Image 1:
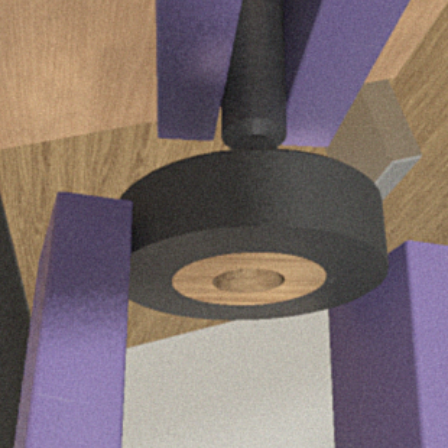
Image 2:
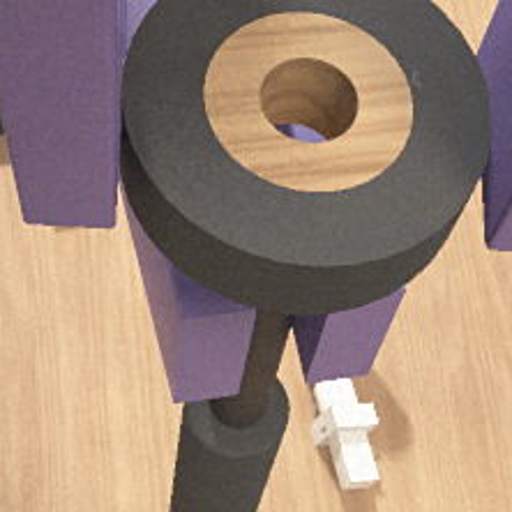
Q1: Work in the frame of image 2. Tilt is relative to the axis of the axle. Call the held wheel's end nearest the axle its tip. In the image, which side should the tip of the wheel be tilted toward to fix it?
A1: Right
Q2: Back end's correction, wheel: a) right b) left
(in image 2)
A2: b
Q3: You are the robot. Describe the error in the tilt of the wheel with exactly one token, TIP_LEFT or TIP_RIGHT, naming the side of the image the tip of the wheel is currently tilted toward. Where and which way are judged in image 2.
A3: TIP_LEFT
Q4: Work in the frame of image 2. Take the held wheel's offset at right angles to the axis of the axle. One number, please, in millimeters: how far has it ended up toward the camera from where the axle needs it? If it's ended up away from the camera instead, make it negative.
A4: +1.6 mm
